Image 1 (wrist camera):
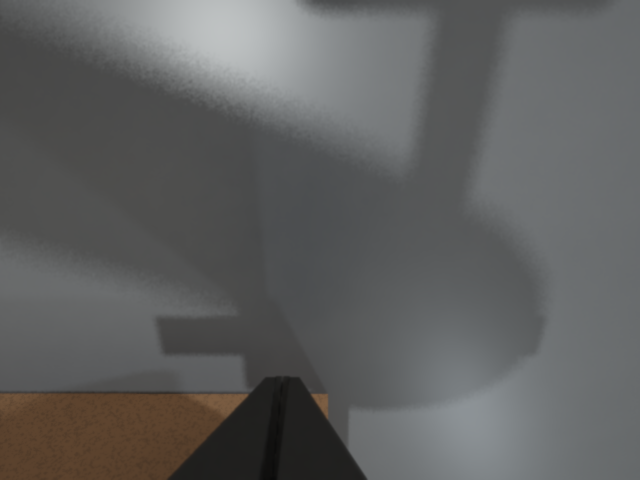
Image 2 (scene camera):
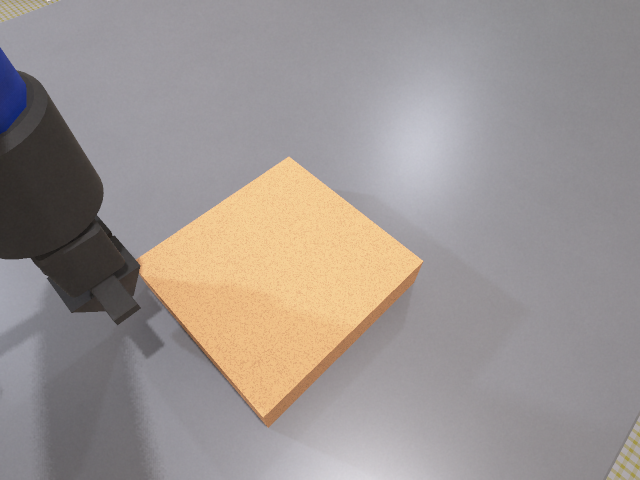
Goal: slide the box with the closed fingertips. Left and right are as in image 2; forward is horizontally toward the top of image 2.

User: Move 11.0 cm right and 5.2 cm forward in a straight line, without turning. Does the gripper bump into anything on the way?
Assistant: Yes
